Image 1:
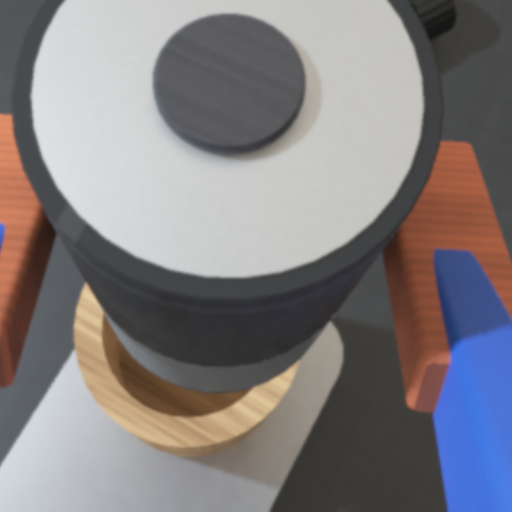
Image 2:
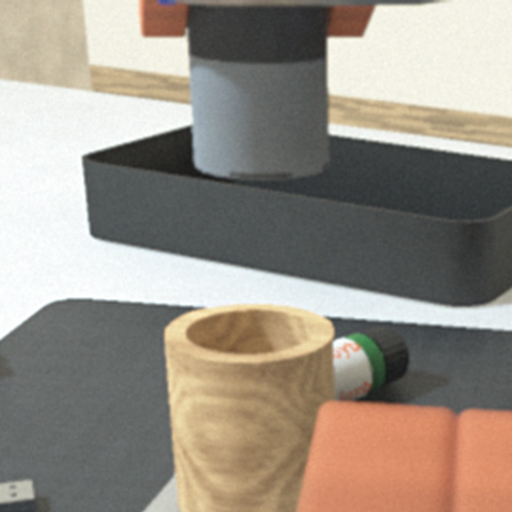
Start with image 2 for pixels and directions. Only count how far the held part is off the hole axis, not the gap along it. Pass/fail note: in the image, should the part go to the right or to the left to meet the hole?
To the left

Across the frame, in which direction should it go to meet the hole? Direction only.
left
